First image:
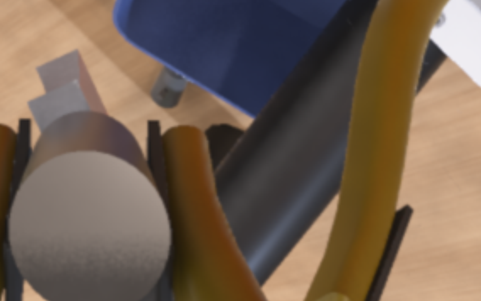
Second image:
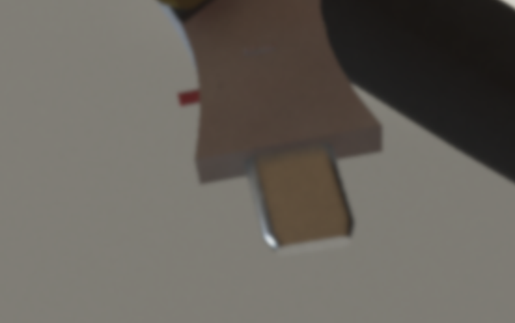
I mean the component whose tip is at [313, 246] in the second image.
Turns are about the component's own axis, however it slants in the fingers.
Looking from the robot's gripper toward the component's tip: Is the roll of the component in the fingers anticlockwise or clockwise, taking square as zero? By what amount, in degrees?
25° anticlockwise

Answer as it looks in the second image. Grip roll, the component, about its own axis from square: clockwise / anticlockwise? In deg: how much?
25° clockwise
